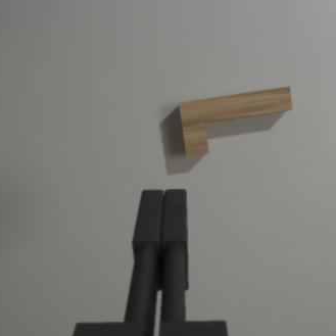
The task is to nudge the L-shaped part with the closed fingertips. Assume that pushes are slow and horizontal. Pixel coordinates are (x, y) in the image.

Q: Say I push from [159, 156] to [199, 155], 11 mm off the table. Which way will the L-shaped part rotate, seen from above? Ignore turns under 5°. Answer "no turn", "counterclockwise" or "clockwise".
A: counterclockwise
